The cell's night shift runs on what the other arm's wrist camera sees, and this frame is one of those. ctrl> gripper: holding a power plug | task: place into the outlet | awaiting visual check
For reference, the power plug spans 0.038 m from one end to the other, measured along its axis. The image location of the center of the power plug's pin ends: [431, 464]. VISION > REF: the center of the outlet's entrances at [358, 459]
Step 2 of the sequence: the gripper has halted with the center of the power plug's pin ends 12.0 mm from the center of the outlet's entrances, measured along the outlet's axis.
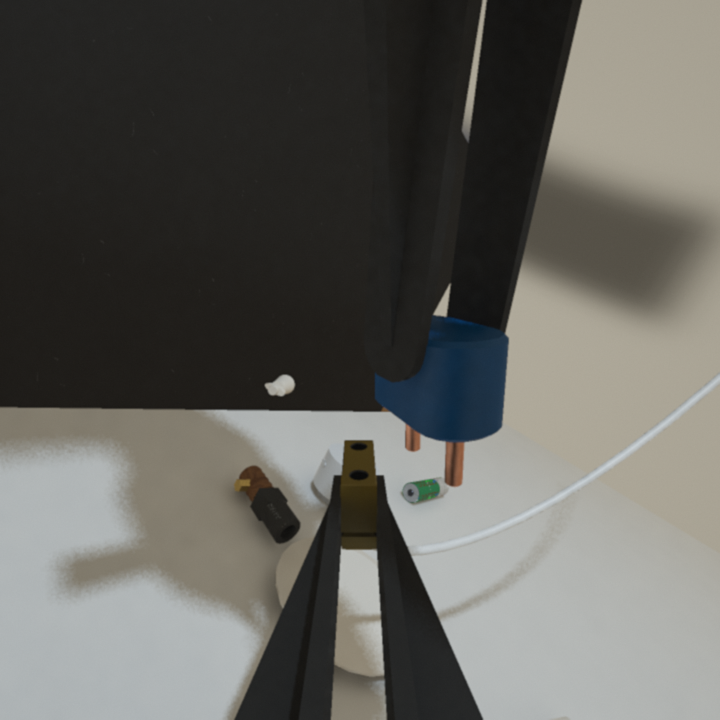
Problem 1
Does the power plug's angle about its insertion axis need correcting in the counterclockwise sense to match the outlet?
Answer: No.

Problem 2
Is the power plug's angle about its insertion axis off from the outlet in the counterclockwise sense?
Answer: Yes.

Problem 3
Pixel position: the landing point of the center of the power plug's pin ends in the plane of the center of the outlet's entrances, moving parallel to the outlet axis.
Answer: [429, 504]

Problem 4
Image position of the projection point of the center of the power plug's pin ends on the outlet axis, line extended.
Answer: [358, 426]

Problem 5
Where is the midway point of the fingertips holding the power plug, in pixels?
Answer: [432, 367]

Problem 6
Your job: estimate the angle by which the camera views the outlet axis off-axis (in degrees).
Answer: 61.3 degrees

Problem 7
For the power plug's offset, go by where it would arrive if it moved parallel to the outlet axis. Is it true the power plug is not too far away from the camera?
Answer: Yes

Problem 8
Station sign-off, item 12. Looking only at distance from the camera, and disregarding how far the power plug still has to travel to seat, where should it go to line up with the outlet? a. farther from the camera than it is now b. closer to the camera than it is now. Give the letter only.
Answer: a

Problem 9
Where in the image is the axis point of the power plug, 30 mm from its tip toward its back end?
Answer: [434, 356]

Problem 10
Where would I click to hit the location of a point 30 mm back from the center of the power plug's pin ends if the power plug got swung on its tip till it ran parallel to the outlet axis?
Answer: [436, 355]

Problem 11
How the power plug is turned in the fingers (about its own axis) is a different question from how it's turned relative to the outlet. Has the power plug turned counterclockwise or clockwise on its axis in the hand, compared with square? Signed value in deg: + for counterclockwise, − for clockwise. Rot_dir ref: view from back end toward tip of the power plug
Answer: -15.7

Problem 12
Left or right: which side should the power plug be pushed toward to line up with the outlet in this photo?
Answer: left

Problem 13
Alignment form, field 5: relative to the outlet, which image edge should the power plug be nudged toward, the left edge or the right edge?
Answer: Left edge
